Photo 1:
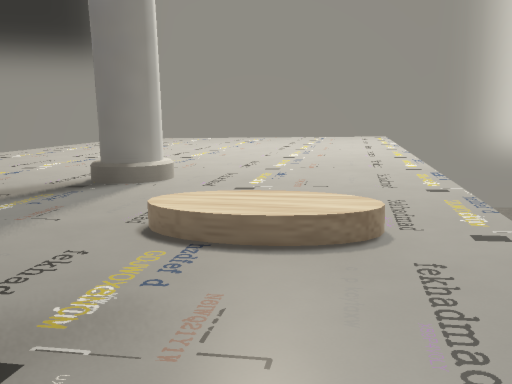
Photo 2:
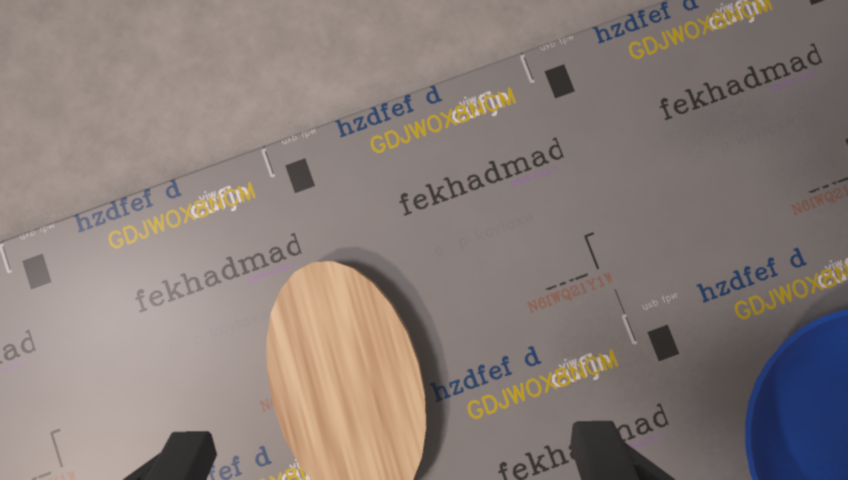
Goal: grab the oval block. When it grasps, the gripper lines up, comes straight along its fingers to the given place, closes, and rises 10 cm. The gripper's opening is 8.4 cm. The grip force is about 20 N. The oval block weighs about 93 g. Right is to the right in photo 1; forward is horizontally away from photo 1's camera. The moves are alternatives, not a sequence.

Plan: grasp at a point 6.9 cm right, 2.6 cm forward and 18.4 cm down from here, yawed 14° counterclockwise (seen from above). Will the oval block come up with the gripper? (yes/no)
no

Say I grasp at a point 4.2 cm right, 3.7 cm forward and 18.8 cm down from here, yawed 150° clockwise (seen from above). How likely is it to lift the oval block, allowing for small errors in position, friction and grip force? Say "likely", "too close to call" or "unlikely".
too close to call

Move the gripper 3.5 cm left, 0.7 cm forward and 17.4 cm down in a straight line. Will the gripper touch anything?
No
